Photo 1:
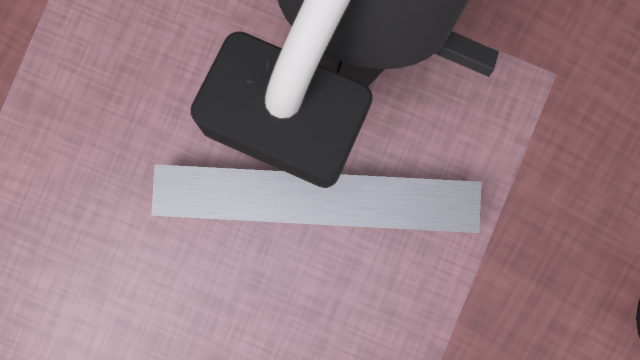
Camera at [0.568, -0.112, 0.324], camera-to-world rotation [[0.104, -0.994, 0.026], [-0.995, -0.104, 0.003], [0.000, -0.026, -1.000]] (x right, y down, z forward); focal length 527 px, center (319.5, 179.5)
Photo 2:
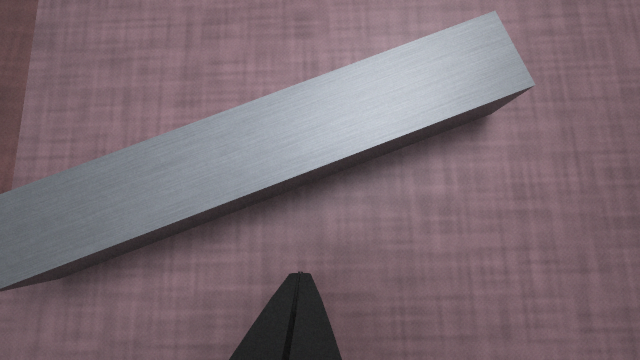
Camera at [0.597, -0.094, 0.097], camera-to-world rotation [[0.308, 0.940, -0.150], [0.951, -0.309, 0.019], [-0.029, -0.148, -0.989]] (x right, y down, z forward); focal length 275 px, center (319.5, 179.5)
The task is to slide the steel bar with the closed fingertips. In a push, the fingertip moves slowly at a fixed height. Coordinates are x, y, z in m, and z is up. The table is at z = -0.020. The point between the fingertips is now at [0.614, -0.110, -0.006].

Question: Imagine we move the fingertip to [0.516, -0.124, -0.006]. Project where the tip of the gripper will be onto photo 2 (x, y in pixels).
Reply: [196, 54]

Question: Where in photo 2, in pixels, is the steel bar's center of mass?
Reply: [261, 154]

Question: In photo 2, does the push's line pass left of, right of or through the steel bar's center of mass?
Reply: Left of it

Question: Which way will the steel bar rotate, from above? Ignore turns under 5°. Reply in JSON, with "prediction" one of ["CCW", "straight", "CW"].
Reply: {"prediction": "CW"}

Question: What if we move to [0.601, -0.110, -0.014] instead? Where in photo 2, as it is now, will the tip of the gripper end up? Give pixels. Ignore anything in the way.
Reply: [293, 242]

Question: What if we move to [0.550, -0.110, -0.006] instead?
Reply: [252, 119]

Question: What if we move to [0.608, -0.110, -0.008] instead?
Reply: [296, 261]
